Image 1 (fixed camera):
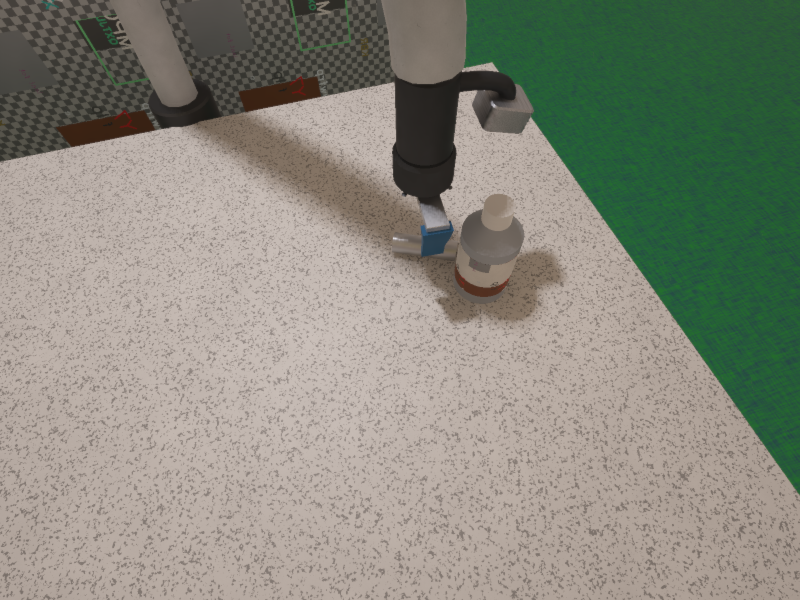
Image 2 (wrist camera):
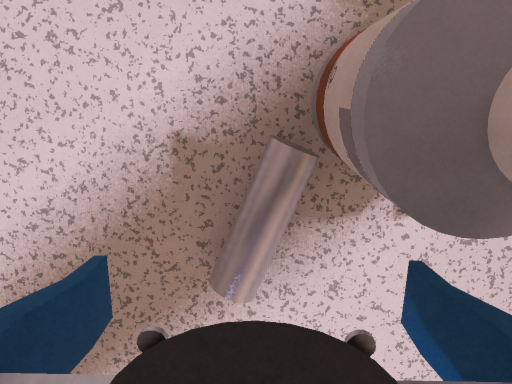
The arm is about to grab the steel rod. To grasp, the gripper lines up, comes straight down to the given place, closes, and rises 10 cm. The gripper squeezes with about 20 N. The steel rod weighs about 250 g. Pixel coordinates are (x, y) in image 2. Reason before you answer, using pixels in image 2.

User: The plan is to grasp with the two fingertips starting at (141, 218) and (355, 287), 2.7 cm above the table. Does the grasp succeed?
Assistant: Way in: clear.
Between the pads: nothing. They close 0.4 cm short of it.
Answer: No
